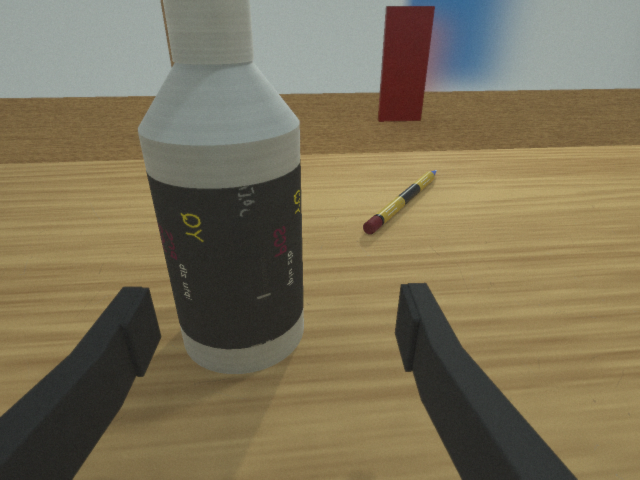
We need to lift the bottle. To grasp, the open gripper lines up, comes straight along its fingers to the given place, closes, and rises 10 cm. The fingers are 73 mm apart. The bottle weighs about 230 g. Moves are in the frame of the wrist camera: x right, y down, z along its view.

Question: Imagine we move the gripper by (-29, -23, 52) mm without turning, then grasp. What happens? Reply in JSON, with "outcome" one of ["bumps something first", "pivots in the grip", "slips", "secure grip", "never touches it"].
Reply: {"outcome": "secure grip"}

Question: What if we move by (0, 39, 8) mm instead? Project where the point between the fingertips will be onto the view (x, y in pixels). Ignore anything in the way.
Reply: (280, 426)

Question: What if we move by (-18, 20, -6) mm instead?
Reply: (211, 385)

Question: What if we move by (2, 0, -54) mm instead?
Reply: (256, 365)
